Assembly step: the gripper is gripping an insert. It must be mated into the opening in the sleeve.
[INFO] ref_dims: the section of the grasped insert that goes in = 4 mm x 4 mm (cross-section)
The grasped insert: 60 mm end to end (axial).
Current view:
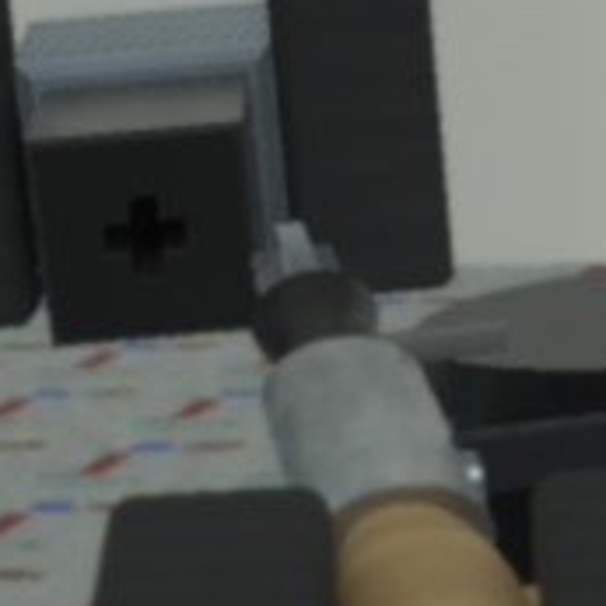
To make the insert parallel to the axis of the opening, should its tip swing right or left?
Right
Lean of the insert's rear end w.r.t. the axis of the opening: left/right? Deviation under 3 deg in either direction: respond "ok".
Right
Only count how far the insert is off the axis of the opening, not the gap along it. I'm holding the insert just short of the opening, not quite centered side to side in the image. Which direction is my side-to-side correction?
Leftward.
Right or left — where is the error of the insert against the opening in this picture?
Right
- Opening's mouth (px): (145, 237)
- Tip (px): (291, 260)
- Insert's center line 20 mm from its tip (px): (338, 380)
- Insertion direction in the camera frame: [-0.03, -0.36, 0.93]
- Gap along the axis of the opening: 2 mm
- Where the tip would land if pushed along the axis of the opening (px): (292, 248)
